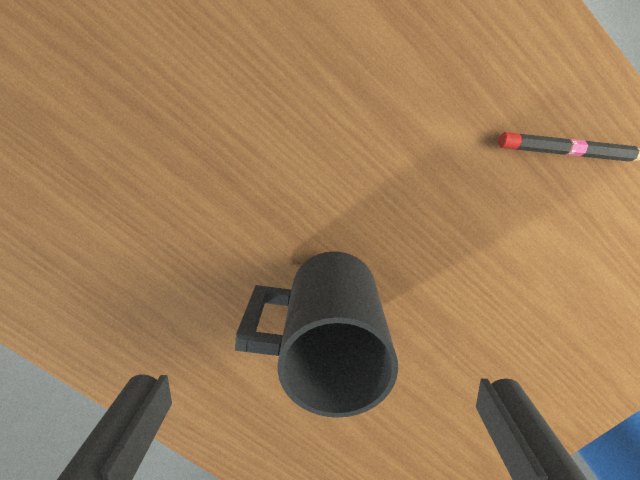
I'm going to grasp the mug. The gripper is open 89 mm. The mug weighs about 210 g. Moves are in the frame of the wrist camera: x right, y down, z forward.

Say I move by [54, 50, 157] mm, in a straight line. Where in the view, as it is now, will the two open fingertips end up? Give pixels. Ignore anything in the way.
[335, 370] and [459, 371]

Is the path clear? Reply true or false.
false
